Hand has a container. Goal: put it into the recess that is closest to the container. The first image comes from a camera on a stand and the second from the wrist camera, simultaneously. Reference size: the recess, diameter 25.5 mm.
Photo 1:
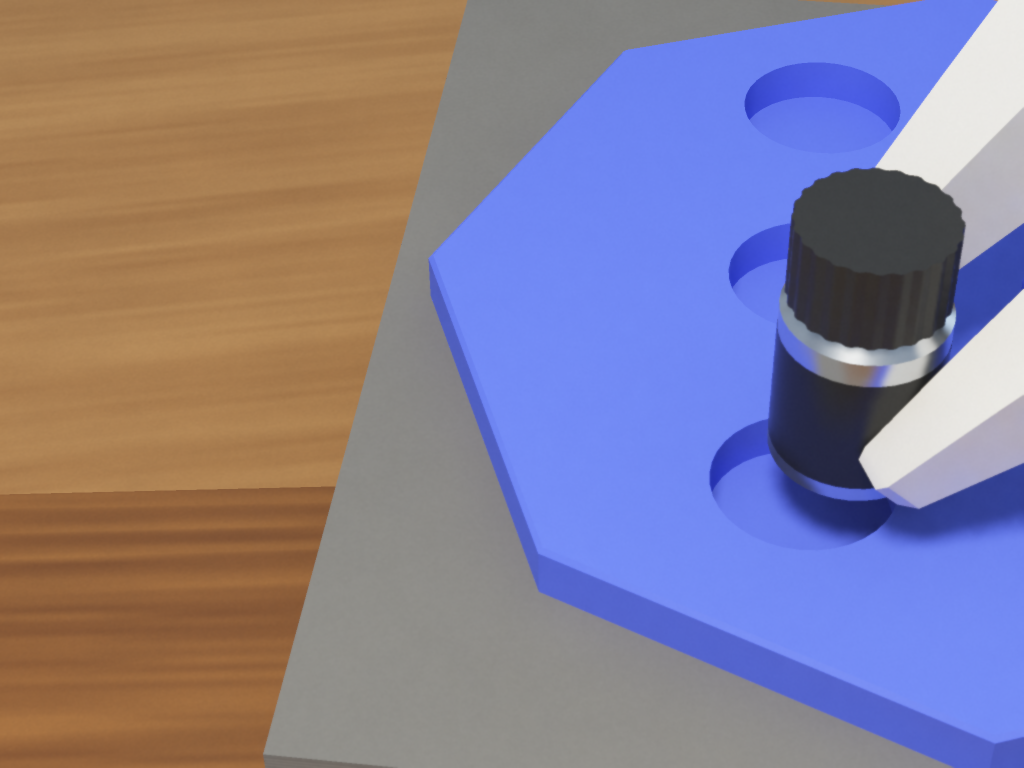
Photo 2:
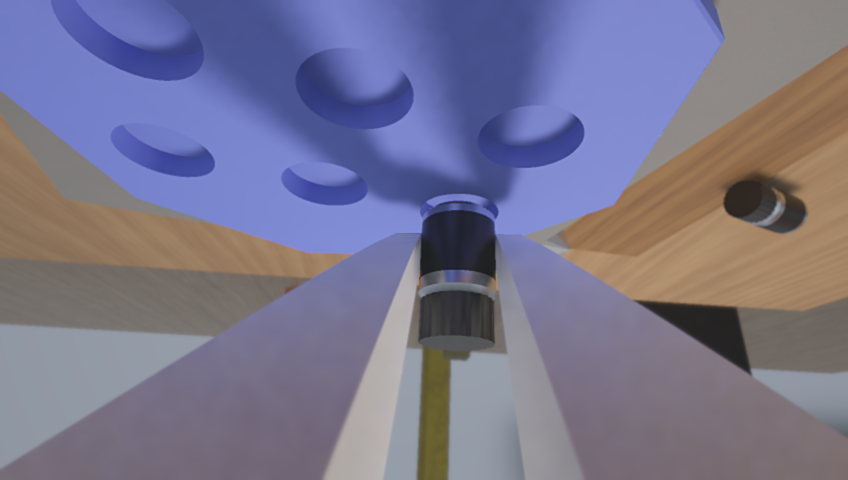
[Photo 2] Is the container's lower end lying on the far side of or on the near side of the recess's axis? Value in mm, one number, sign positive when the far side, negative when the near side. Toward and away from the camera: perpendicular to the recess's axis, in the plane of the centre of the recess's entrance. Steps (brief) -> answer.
Photo 2: leading end at (458, 214), recess at (459, 213)
Photo 1: leading end at (848, 451), recess at (803, 480)
Let g be the gap along the axis, d the offset away from photo 2's camera, and s the offset to the right in photo 2
s ≈ -0.2 mm
In photo 2 it looks 0.4 mm out along the axis: 0.89 g + 0.45 d = 0.4
In photo 1 it looks 5.6 mm across the axis (right is positive): -0.9 d + 0.43 s = 5.6
Solving: g = 3.6 mm, d = -6.3 mm
Answer: -6.3
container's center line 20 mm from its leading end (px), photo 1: (862, 340)
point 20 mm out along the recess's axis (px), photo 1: (815, 371)
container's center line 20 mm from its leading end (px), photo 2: (457, 275)
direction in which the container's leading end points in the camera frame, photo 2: [0.04, -0.92, 0.40]
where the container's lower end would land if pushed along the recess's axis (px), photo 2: (458, 204)
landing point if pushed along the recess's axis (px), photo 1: (846, 470)
